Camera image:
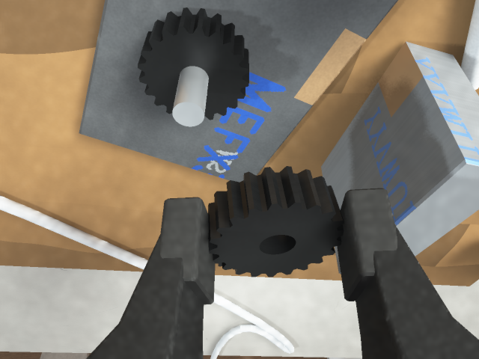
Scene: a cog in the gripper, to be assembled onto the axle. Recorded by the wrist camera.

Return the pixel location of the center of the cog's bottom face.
(271, 210)
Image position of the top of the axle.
(188, 114)
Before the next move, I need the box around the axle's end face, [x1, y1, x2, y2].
[172, 102, 204, 126]
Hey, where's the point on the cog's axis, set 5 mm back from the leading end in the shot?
(274, 227)
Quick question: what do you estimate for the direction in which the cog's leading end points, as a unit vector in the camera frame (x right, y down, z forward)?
[-0.09, -0.75, 0.66]
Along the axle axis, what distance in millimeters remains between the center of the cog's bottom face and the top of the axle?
20.0 mm
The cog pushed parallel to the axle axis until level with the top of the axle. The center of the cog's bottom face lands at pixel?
(268, 148)
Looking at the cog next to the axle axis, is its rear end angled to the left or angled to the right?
Right
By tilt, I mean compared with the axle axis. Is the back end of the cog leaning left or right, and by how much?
Right, 6°
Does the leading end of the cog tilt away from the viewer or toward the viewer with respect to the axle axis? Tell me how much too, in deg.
Away, 2°
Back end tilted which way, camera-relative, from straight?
Toward the camera.
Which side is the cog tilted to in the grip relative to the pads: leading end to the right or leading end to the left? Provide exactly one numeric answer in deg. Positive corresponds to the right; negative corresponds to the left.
-6
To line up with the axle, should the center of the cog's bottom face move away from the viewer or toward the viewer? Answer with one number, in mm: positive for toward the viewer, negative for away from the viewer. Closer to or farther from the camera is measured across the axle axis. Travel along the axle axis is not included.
+10.5
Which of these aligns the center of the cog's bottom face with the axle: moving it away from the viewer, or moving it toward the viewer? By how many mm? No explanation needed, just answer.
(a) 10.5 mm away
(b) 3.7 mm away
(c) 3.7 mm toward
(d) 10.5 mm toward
d
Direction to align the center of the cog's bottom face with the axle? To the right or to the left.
Left
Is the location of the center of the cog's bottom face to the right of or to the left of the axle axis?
Right
